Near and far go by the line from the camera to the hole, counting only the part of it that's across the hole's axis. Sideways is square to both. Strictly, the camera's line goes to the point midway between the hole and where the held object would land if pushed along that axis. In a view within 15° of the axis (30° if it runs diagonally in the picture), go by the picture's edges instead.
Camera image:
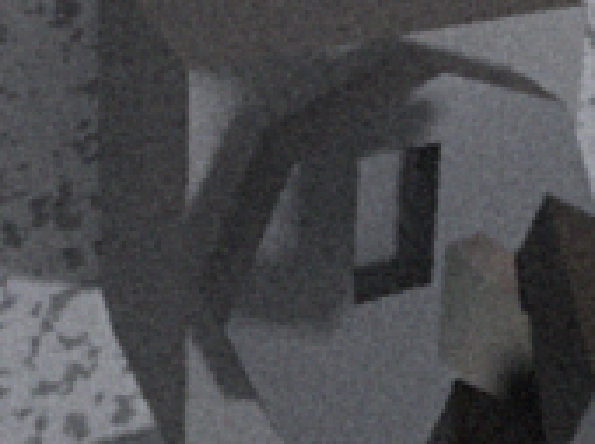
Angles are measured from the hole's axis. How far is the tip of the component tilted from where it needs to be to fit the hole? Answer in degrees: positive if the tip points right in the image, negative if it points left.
-8°

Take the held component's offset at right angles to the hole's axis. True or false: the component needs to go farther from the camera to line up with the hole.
False

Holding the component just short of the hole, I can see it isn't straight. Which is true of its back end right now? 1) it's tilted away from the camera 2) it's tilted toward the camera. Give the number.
1

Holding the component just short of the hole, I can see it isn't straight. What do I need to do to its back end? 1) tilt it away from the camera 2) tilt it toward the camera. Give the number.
2

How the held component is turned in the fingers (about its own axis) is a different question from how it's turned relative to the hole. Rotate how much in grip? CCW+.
-25°

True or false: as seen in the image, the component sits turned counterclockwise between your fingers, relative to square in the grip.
True

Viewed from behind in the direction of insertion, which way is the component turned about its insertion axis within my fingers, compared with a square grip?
Anticlockwise
